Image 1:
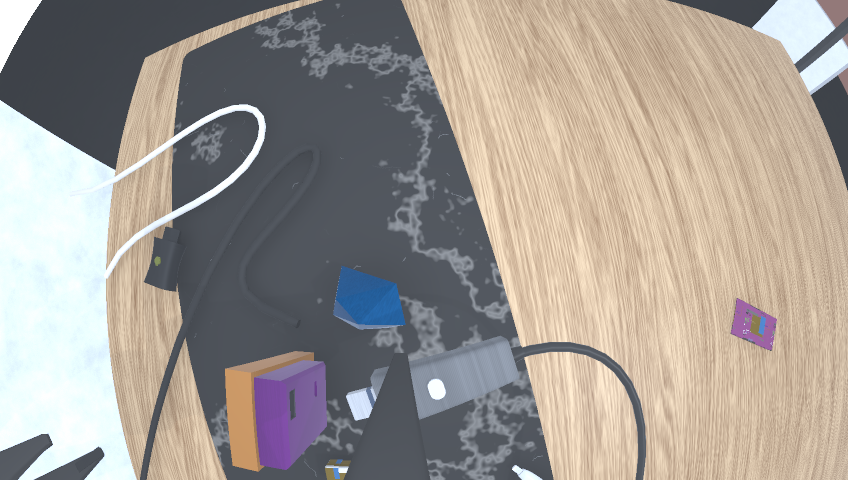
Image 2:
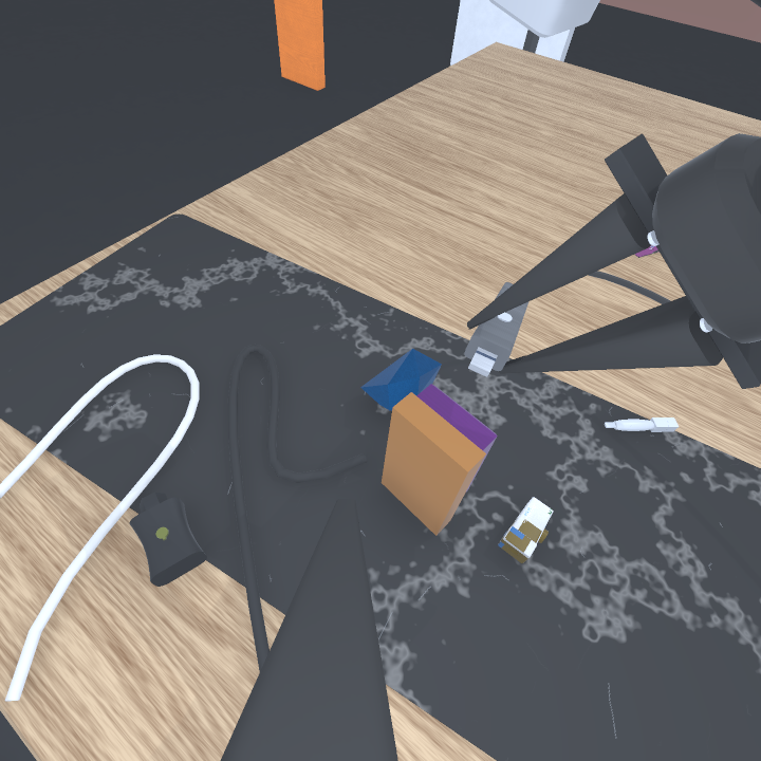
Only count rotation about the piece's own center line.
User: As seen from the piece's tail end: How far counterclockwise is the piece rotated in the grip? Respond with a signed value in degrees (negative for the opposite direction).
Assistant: -30
